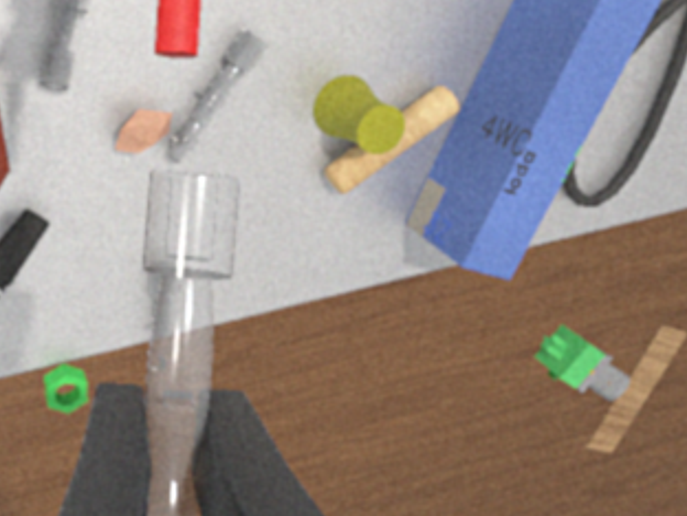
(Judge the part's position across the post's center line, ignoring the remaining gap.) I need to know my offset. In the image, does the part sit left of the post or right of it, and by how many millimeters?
Right of it, 3.2 mm
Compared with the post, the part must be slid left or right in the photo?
Left
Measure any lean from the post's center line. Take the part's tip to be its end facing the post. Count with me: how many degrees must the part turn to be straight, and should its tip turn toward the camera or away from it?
2 degrees, away from the camera.
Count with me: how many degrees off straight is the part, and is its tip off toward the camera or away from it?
2 degrees, toward the camera.
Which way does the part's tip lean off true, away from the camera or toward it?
Toward
